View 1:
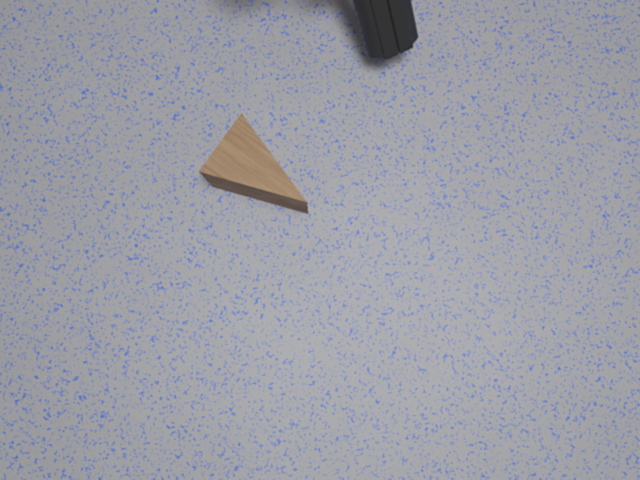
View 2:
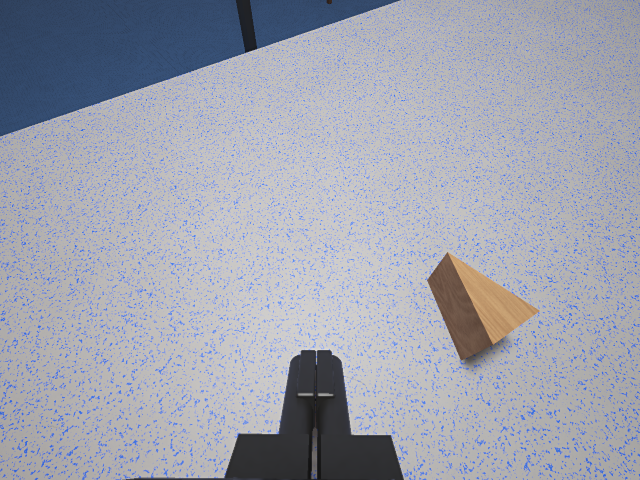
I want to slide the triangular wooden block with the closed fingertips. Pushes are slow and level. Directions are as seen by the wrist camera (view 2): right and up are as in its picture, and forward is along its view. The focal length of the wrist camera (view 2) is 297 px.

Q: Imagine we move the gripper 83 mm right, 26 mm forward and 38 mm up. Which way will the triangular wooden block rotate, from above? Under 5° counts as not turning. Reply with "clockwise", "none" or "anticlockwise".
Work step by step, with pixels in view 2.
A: The push goes from (316, 364) to (463, 278).
In view 2, it goes mostly right.
The center of mass is at (475, 311).
The push's line passes above the center of mass.
Pushing right, above the center of mass, turns it clockwise.
Answer: clockwise
